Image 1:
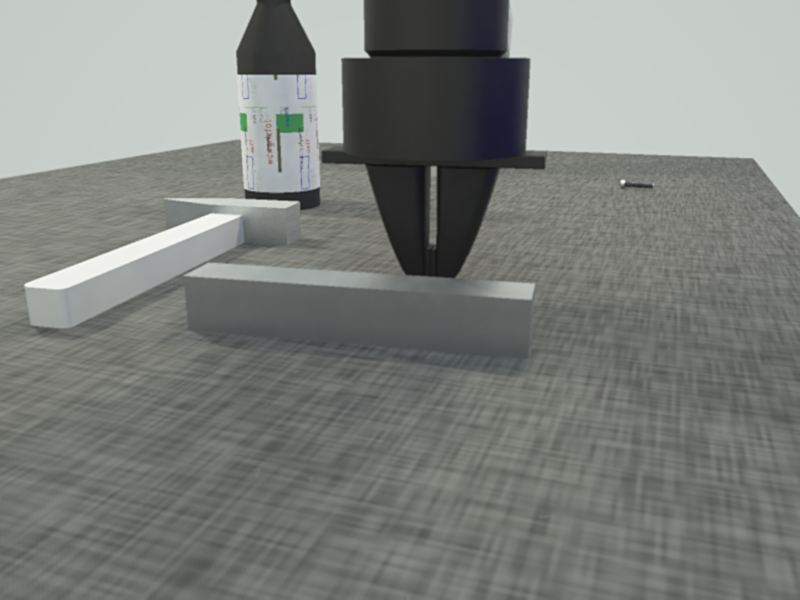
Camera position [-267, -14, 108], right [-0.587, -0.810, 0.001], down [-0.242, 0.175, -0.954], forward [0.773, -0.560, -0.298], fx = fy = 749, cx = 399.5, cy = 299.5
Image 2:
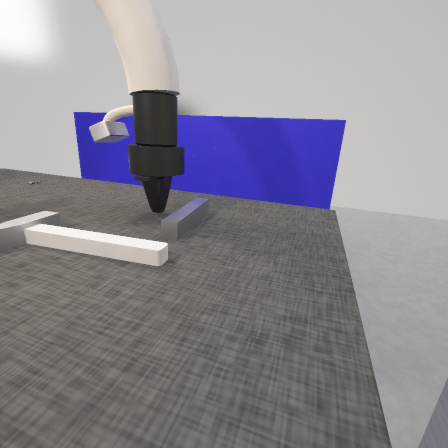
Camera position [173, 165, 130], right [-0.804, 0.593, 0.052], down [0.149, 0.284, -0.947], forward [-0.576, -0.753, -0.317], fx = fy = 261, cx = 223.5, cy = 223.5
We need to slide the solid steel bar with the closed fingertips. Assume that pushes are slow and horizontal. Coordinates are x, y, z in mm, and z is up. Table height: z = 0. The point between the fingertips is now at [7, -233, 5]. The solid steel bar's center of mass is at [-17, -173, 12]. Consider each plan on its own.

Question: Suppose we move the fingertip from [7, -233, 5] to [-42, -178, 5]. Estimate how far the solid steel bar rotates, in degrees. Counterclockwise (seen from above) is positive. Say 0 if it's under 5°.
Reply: -27

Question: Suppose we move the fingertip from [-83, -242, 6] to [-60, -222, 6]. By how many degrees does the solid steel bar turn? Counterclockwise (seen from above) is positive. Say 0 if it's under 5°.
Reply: 0

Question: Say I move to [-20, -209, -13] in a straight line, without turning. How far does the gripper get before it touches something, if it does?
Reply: About 12 mm

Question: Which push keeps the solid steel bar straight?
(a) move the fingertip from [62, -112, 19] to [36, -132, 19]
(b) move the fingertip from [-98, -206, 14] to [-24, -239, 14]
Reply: (a)

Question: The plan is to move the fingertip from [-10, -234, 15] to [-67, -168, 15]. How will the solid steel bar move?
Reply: It slides, and turns clockwise by about 40° (seen from above).

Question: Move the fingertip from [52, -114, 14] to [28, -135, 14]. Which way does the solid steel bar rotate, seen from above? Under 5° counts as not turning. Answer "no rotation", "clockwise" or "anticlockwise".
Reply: no rotation

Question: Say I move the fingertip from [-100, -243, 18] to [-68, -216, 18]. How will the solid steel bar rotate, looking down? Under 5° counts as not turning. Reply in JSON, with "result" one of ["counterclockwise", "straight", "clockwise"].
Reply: {"result": "straight"}
